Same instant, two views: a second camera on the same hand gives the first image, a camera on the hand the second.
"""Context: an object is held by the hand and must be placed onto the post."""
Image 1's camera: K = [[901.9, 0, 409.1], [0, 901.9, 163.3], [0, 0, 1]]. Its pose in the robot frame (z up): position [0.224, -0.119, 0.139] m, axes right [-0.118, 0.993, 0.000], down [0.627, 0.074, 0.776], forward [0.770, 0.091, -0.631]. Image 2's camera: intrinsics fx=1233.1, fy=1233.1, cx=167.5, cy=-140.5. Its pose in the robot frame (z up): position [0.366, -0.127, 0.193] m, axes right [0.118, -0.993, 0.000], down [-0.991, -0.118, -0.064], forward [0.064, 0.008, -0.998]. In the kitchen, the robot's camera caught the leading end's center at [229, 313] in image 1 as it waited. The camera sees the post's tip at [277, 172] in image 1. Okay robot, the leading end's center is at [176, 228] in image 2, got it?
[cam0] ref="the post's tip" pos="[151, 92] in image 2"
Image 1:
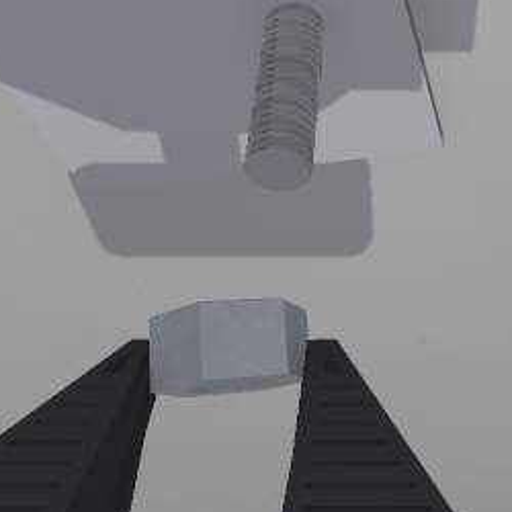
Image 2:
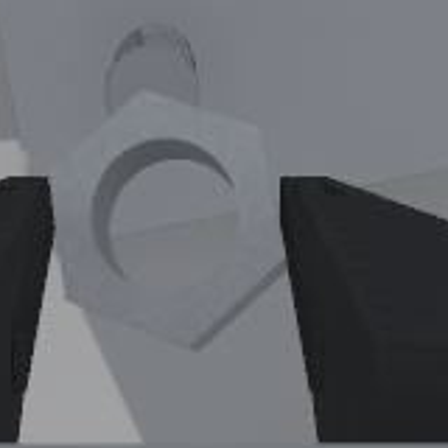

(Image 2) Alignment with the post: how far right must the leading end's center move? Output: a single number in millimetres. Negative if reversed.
-2.8

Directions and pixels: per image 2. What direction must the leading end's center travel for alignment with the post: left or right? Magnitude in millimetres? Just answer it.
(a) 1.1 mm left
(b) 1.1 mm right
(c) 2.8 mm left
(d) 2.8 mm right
c

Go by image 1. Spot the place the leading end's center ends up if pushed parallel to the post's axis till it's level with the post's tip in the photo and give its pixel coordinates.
[254, 139]

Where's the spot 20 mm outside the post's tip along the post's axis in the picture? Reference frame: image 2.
[149, 116]

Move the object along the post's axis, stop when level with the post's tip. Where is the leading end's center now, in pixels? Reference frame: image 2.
[174, 165]

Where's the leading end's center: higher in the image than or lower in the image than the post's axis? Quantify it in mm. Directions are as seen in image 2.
8.7 mm lower

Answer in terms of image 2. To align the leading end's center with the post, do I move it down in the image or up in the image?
up

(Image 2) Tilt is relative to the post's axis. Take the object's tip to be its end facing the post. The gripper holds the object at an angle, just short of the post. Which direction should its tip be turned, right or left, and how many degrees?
Left, 7 degrees

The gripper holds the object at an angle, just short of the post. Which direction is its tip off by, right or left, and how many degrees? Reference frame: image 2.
Right, 7 degrees

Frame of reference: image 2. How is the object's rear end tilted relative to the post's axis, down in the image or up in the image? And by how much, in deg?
20° up

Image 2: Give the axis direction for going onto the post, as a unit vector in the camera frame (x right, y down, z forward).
[0.00, 0.06, 1.00]

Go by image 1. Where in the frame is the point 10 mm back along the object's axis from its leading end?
[233, 384]

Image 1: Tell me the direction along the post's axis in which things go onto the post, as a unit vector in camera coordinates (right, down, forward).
[0.00, -0.78, 0.63]

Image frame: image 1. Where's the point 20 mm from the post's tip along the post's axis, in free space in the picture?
[266, 271]

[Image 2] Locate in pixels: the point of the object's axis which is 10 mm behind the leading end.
[164, 213]

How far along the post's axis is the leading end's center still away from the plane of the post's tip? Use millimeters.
32.5 mm
